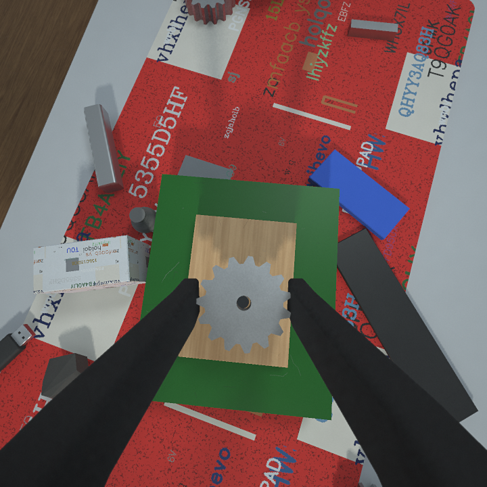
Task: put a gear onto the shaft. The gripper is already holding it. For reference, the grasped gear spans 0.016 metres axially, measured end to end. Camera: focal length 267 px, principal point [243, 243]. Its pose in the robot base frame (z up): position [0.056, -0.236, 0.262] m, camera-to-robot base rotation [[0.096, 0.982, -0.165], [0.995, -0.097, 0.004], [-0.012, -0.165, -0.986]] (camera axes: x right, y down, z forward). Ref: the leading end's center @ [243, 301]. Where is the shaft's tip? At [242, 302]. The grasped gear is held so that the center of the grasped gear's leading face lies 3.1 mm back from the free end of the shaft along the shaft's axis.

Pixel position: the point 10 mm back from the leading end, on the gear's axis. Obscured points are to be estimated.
[243, 302]

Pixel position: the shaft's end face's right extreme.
[248, 302]

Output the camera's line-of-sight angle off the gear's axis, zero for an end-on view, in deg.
2.9

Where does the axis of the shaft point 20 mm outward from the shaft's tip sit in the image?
[242, 304]

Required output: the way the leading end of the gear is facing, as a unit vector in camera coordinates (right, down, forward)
[0.00, 0.16, 0.99]

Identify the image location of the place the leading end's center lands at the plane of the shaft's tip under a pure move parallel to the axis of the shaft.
[243, 301]

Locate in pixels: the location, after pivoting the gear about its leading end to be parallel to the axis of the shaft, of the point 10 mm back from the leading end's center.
[243, 302]

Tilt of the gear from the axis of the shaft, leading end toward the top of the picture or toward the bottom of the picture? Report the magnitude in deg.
0.1 degrees up

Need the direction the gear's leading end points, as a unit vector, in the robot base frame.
[0.00, -0.01, -1.00]

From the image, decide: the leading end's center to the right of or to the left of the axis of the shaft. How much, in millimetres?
0.7 mm right

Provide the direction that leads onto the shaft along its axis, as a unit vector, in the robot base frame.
[0.00, 0.00, -1.00]

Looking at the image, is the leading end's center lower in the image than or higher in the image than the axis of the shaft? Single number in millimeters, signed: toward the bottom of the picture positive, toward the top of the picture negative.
-0.4

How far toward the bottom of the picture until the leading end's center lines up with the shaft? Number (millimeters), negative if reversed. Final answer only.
0.4
